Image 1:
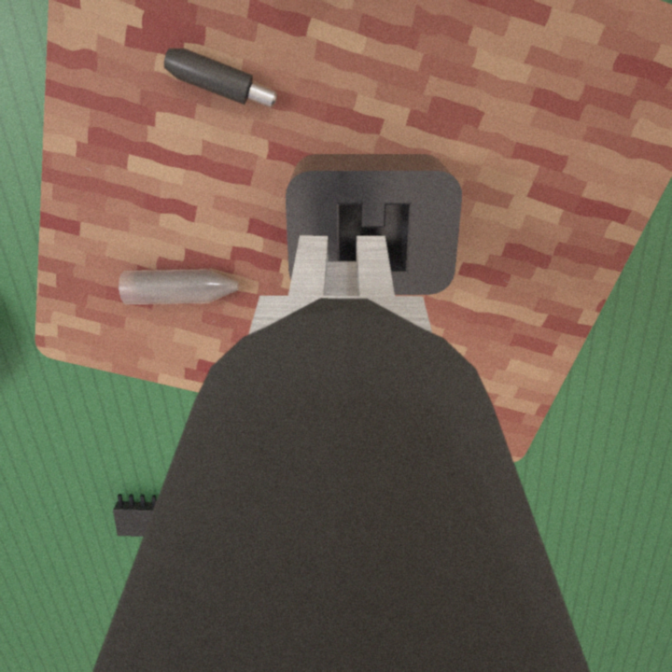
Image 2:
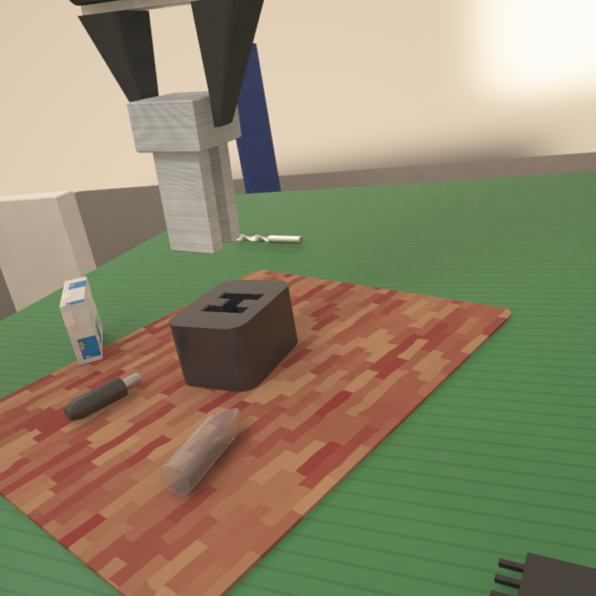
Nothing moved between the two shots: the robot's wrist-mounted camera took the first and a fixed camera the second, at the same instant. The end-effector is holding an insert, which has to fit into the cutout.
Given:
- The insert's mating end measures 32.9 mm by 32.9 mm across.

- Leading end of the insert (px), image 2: (206, 244)
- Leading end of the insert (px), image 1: (342, 273)
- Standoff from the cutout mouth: 47.9 mm
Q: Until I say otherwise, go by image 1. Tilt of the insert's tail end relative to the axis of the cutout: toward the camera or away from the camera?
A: Away
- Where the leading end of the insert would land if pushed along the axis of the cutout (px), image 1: (342, 238)
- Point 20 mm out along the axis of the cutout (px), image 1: (375, 252)
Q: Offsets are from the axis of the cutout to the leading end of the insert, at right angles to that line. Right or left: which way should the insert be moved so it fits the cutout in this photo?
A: right
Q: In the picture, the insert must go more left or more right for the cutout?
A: More right
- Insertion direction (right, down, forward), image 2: [0.15, 0.91, 0.38]
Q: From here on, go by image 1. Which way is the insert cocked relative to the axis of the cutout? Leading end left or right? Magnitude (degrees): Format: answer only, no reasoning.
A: 1° right
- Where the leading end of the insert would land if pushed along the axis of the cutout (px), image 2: (221, 310)
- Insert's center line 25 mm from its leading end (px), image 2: (200, 207)
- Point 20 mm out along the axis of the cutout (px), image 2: (227, 275)
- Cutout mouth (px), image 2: (233, 301)
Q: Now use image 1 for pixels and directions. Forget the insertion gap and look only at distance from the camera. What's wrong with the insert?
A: Too close to the camera.
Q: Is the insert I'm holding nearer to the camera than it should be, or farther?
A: It's nearer than it should be.
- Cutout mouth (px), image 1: (373, 239)
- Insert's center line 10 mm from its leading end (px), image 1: (341, 284)
